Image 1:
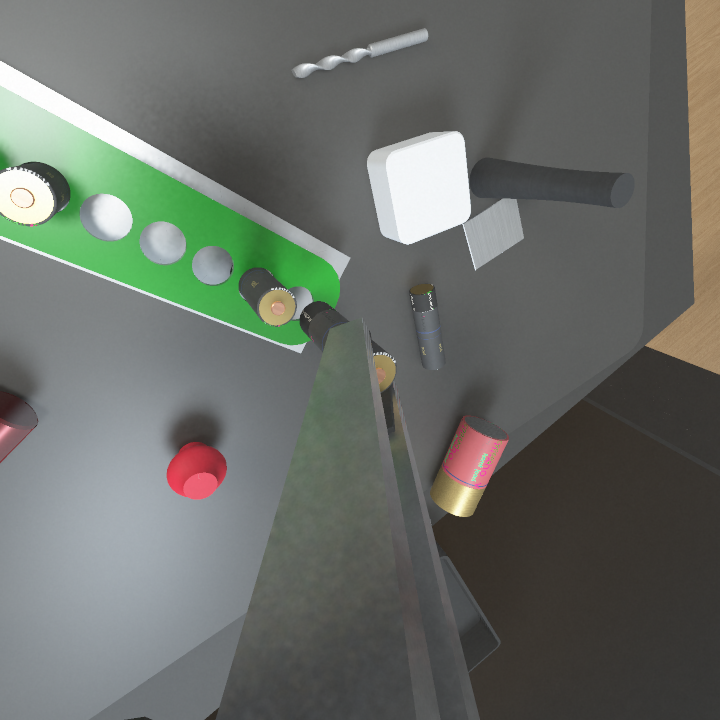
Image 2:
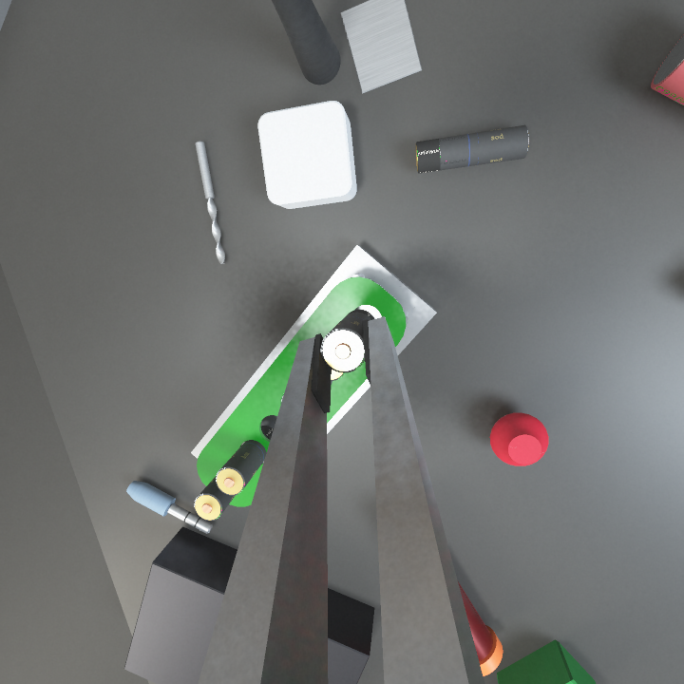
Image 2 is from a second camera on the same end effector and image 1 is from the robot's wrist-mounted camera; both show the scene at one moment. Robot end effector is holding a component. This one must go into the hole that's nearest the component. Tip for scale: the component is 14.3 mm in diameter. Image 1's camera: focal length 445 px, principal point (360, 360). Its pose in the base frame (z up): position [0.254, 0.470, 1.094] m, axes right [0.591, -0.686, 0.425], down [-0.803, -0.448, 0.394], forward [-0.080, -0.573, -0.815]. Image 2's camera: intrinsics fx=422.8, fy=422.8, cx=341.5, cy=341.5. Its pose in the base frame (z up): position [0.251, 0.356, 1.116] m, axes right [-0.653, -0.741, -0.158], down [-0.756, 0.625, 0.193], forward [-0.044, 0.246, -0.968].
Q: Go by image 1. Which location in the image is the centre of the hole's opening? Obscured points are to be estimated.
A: (297, 304)
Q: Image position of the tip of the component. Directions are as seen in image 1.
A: (316, 318)
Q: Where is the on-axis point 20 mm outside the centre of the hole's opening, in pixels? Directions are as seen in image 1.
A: (313, 319)
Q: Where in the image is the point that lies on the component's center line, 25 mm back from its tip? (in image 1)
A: (342, 343)
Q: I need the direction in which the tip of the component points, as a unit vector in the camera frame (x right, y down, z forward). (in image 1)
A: [-0.43, -0.41, 0.81]
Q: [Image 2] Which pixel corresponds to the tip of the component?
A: (359, 325)
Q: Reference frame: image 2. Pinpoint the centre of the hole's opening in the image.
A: (365, 321)
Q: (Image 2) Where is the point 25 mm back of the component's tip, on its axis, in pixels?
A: (352, 336)
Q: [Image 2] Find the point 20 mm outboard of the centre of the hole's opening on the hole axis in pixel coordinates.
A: (361, 327)
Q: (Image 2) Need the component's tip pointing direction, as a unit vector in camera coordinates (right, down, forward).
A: [0.14, -0.19, 0.97]
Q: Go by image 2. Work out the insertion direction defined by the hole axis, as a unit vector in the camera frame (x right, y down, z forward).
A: [0.16, -0.19, 0.97]
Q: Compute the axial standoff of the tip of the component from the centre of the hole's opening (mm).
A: 21.5
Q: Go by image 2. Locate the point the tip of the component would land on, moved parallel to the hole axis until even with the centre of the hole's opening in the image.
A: (365, 318)
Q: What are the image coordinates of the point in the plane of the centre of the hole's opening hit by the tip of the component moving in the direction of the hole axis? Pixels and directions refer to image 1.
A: (299, 302)
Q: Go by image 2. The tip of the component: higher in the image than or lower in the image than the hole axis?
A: higher
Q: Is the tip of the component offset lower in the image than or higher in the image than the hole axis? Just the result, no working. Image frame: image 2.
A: higher
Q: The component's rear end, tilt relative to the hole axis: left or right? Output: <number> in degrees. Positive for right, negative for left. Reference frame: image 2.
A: 0.9
